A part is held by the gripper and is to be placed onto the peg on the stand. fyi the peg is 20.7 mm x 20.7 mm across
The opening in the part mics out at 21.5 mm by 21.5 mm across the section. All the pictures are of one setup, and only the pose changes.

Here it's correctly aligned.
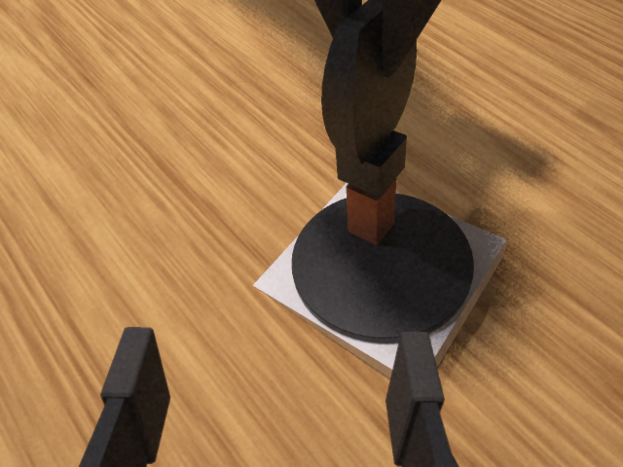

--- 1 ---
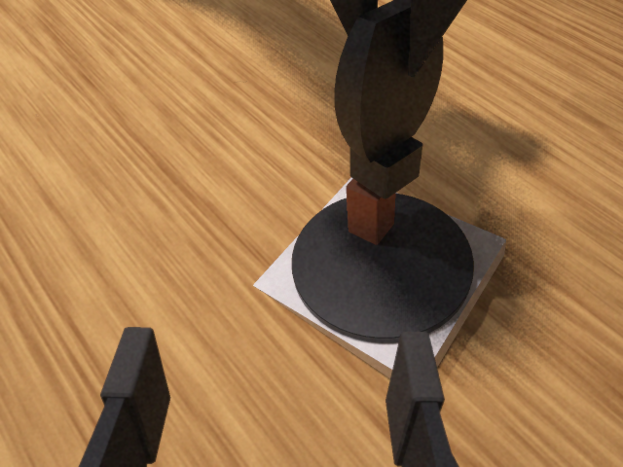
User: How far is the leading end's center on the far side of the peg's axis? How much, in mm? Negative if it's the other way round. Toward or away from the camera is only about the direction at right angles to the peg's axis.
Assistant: -0.3

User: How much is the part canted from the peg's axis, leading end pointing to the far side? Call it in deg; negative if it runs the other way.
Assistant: -3.4

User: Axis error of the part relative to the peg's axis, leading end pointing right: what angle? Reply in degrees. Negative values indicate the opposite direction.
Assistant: -1.6

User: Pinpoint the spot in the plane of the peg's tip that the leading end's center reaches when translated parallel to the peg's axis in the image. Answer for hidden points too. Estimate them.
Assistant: (384, 182)

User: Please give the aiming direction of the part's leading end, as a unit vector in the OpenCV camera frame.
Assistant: [0.06, 0.68, 0.73]

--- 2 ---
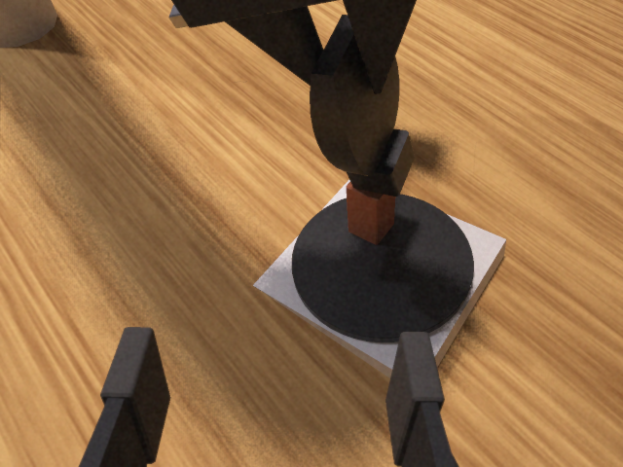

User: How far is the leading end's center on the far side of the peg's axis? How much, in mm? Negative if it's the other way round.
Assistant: 3.0

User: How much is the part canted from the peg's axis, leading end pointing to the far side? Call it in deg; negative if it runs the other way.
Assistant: 11.6

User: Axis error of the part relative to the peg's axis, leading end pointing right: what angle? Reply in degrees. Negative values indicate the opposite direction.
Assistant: 12.5

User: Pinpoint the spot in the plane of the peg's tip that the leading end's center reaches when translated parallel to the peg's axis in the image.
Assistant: (383, 178)

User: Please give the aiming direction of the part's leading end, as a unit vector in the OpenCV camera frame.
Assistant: [0.32, 0.46, 0.83]

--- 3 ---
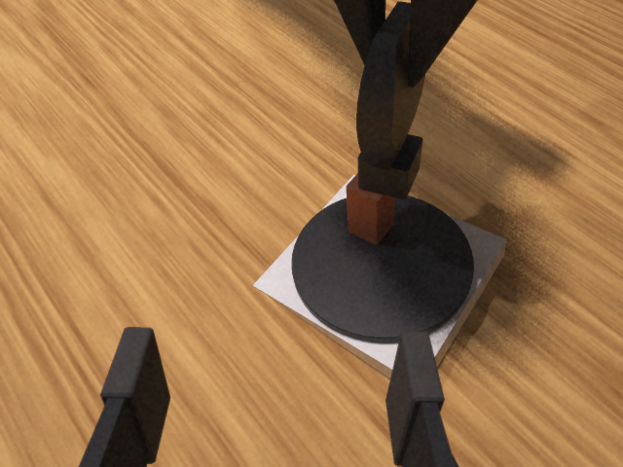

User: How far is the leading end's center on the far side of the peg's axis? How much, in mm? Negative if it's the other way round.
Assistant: 3.6

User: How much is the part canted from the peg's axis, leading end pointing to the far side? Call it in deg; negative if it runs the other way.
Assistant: 0.2

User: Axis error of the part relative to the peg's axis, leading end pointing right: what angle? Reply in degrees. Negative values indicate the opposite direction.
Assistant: -0.6

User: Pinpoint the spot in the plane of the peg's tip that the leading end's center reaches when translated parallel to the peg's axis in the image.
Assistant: (389, 177)

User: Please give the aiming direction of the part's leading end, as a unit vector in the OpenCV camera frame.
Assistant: [0.08, 0.63, 0.77]

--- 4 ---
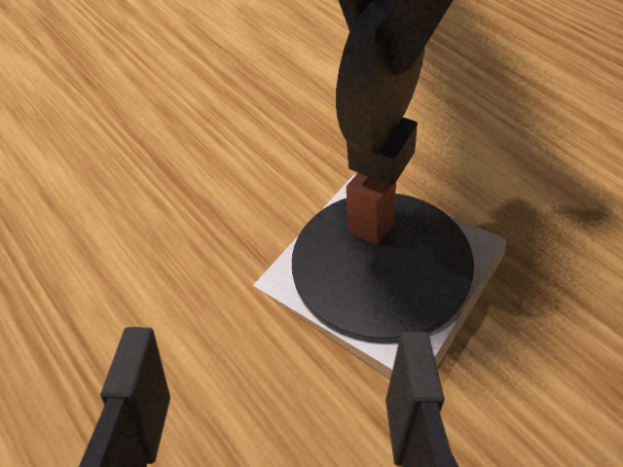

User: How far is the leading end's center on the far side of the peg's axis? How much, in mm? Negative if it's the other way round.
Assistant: 4.4

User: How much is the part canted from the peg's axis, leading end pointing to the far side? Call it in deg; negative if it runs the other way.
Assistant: 6.6

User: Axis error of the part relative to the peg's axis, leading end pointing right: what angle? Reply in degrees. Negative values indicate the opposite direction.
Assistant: 0.5

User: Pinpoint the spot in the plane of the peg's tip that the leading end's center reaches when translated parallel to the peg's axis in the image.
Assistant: (381, 176)

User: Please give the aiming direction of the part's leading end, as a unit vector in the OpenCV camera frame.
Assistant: [0.11, 0.54, 0.83]

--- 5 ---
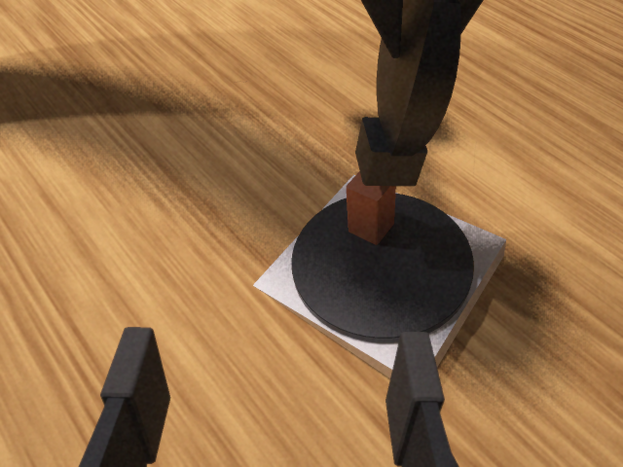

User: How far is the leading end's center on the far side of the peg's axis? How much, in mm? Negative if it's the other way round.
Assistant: -8.9

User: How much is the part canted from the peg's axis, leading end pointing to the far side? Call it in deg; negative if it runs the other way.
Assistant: -3.8

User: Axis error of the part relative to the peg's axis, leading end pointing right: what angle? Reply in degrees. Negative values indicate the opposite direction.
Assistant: -10.9

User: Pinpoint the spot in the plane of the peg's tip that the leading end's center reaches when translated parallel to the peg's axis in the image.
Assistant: (384, 194)

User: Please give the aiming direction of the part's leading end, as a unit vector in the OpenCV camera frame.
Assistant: [-0.10, 0.67, 0.74]

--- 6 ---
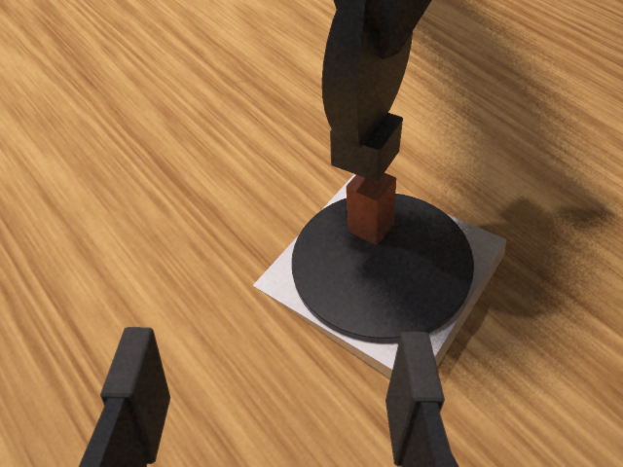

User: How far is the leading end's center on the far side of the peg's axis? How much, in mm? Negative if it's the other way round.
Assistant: -1.6

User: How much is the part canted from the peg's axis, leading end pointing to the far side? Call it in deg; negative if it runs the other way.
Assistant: 0.4

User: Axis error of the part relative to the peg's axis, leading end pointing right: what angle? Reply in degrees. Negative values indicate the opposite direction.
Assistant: -2.4

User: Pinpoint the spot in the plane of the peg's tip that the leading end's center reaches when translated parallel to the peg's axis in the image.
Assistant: (365, 184)

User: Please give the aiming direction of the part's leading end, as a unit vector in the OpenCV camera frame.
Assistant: [0.05, 0.63, 0.78]

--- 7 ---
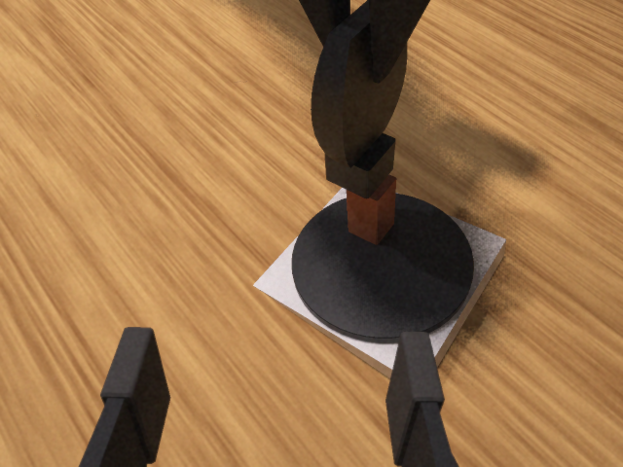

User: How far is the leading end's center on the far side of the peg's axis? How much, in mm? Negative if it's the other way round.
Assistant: 0.2

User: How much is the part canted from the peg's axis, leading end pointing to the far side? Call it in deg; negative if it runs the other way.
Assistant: 3.0

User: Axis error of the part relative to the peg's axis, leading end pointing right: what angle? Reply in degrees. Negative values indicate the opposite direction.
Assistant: -1.6

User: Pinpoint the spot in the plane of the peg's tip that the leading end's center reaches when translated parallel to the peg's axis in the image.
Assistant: (359, 182)

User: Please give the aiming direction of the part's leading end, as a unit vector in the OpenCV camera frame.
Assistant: [0.07, 0.59, 0.80]
